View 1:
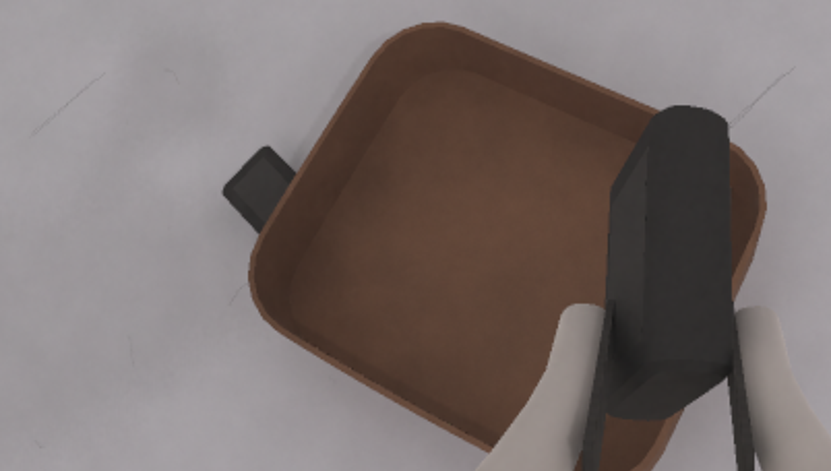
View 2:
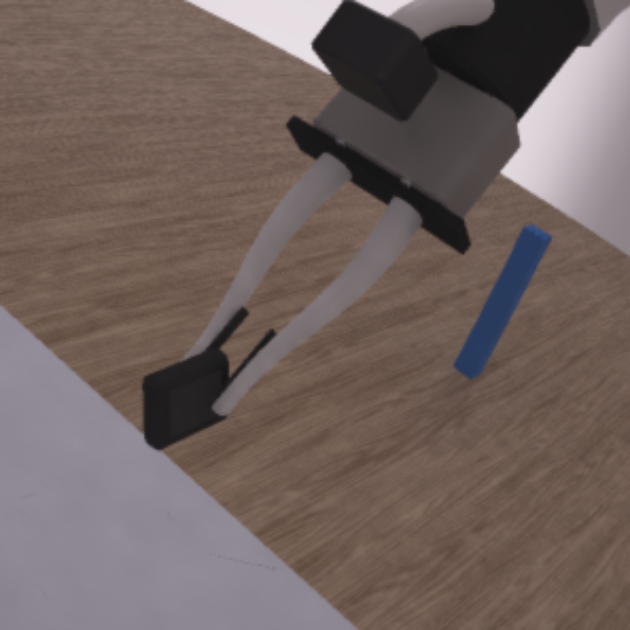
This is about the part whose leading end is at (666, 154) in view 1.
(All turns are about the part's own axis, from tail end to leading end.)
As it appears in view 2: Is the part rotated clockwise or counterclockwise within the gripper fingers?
counterclockwise
